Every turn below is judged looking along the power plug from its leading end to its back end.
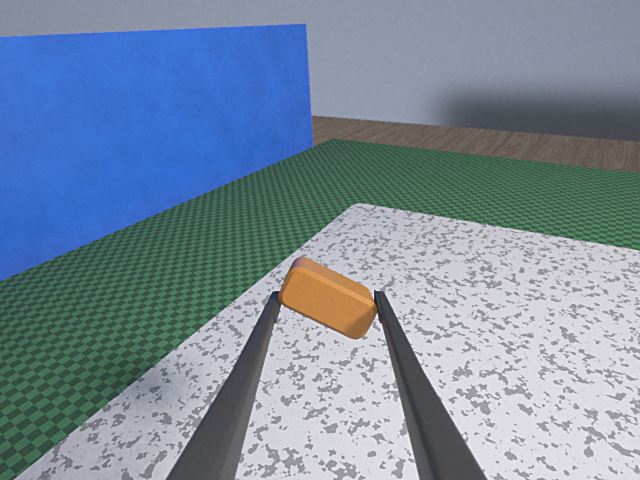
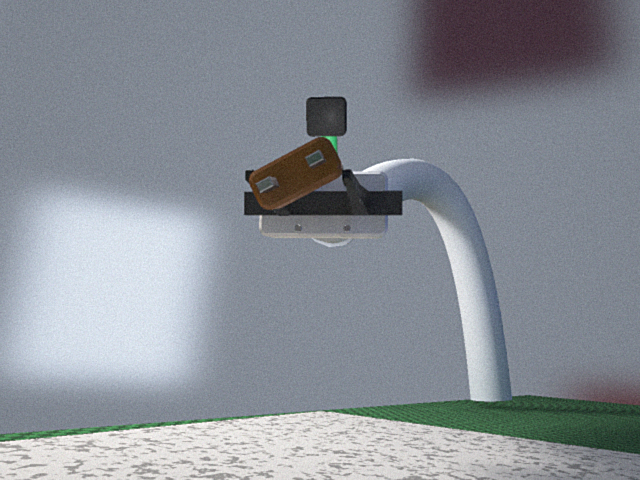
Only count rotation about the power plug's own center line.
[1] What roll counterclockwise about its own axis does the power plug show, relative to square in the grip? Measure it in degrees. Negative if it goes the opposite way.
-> 27
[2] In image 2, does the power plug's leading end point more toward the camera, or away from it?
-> toward
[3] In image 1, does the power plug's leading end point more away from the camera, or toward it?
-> away
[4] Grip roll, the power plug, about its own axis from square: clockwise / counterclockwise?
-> counterclockwise
